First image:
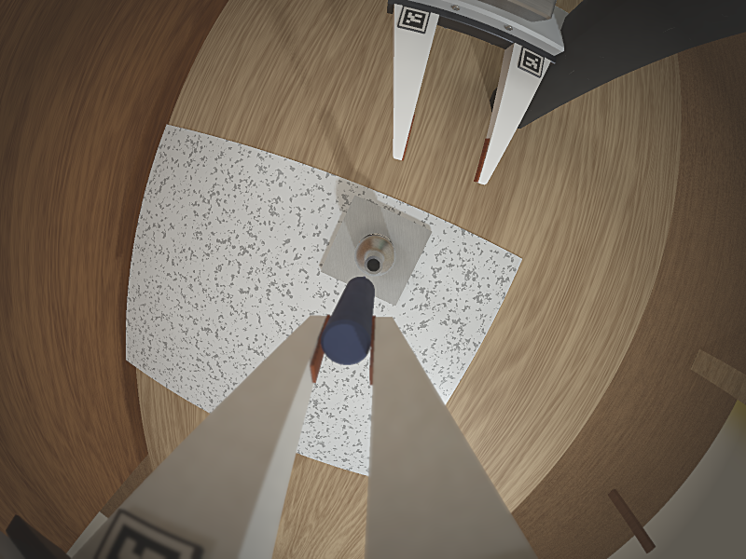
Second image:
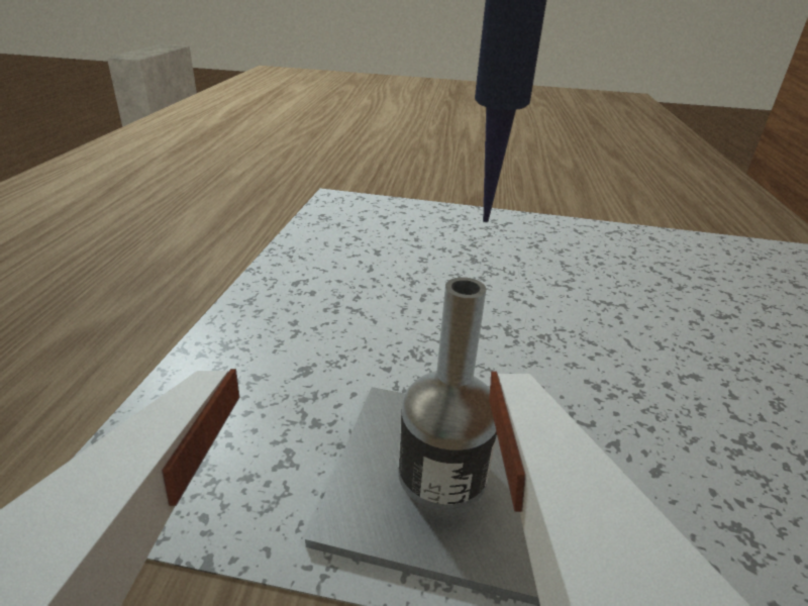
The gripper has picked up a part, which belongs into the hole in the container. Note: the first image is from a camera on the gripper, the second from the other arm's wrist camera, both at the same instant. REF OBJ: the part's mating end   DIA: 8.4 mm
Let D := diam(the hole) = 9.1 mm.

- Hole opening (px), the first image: [373, 265]
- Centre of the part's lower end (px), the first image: [364, 277]
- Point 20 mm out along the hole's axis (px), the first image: [372, 270]
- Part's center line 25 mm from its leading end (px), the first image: [361, 286]
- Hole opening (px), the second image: [465, 287]
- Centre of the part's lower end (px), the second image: [485, 221]
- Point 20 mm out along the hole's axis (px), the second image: [473, 229]
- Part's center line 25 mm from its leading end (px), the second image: [496, 138]
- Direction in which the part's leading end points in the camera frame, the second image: [-0.05, 0.84, 0.53]
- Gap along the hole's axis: 2.02 cm
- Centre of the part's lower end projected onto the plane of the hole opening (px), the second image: [477, 279]
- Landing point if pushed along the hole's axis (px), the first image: [365, 271]

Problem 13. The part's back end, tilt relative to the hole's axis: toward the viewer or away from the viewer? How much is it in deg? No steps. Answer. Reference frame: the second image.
0°

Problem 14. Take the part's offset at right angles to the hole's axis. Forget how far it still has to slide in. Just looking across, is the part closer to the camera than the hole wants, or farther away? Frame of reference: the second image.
farther away

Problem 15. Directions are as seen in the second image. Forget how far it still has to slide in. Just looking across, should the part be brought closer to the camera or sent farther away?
closer

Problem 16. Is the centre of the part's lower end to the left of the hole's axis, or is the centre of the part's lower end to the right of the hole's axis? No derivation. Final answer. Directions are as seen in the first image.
Left

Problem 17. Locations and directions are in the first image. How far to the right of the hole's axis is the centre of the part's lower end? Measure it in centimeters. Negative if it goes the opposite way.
-0.54
